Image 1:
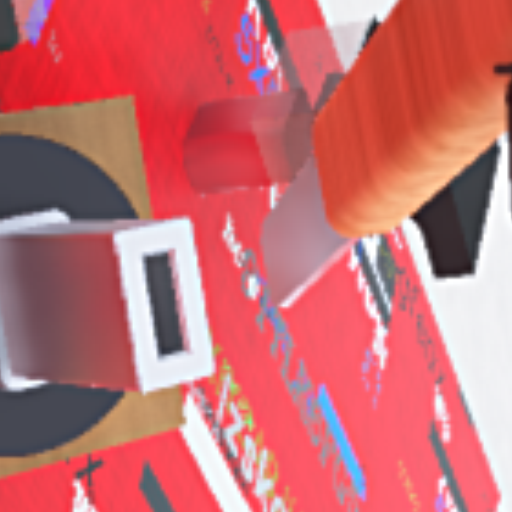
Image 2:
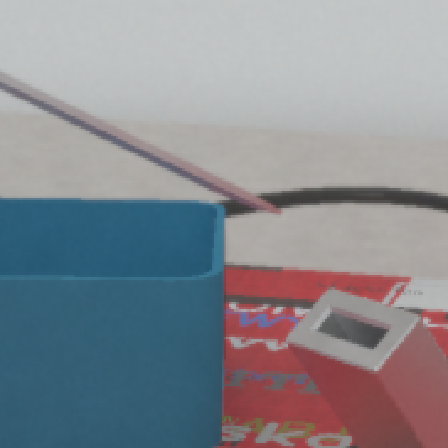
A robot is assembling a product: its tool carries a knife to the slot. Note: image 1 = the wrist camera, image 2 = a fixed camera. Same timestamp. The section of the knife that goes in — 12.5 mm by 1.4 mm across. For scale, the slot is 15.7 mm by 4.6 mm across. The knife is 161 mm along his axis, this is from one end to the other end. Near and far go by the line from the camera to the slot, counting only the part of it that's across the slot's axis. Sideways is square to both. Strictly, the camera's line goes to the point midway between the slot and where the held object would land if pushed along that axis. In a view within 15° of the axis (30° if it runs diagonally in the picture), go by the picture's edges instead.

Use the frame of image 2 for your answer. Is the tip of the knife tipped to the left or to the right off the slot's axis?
Right

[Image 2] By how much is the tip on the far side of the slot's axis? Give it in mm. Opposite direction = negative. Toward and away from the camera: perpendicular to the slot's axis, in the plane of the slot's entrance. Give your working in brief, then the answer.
Image 2: tip at [268, 210], slot at [350, 327]
Image 1: tip at [267, 271], slot at [166, 304]
Let g be the gap along the axis, d the offset away from image 2's camera, and s the offset to the right in image 2
s ≈ -0.8 mm
In image 2 it looks 24.8 mm out along the axis: 0.79 g + 0.61 d = 24.8
In image 1 it looks -5.2 mm across the axis (down is positive): -0.98 d + 0.22 s = -5.2
Solving: g = 27.4 mm, d = 5.1 mm
=> 5.1

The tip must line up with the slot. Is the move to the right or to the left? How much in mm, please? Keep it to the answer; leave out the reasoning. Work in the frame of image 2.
0.8 mm right
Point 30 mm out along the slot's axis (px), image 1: [274, 308]
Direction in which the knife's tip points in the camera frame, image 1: [-0.18, 0.16, 0.97]
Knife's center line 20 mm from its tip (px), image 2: [172, 163]
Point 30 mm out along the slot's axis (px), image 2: [274, 210]
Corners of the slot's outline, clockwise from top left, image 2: [329, 309], [387, 327], [372, 346], [314, 327]
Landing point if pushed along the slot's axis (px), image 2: [337, 315]
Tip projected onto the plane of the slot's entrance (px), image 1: [169, 270]
